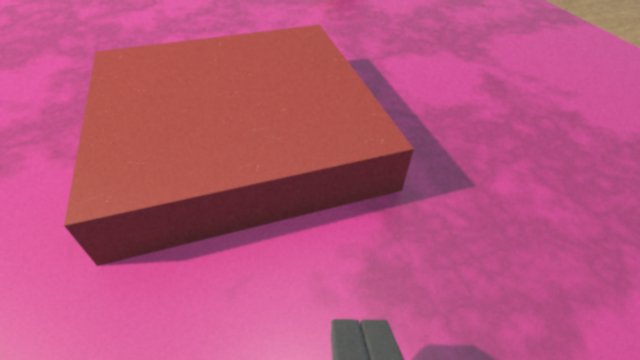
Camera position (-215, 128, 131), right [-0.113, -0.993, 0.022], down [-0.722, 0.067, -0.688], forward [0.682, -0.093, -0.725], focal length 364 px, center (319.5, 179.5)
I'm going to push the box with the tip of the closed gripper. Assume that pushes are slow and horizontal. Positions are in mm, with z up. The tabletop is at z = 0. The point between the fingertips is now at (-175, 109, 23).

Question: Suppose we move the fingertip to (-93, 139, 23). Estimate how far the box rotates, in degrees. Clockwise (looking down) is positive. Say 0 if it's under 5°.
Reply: 0
